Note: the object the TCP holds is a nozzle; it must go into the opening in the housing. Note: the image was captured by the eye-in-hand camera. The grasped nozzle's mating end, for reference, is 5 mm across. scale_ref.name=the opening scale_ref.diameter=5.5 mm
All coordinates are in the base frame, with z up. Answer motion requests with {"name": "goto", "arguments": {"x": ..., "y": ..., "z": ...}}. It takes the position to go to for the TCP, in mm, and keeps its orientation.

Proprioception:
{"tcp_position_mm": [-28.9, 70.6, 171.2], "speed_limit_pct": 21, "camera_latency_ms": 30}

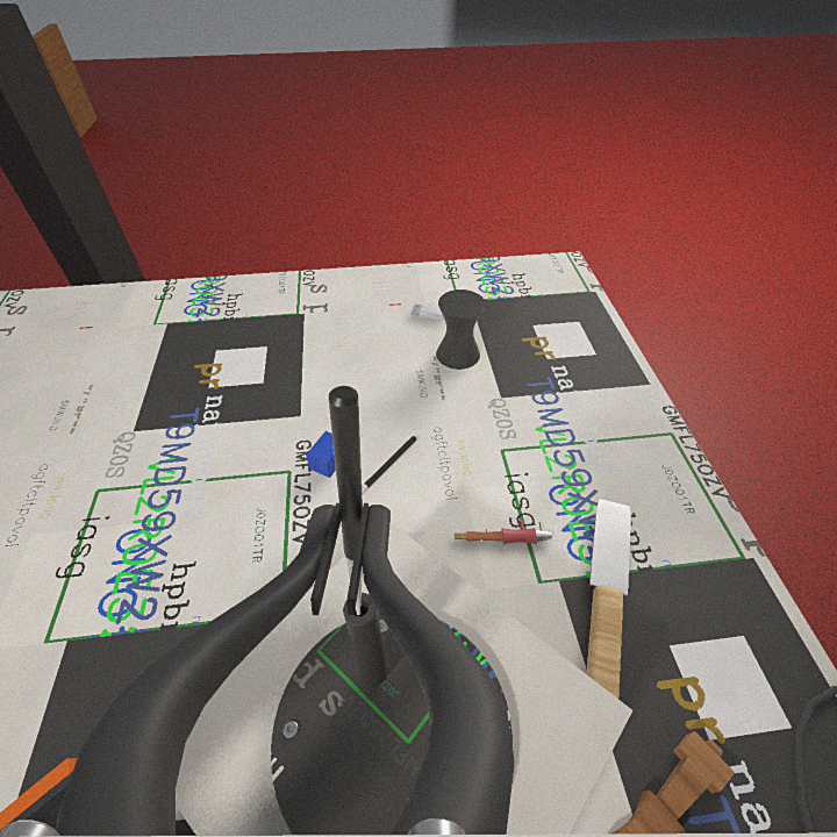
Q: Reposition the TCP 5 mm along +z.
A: {"name": "goto", "arguments": {"x": -28.9, "y": 70.6, "z": 176.2}}
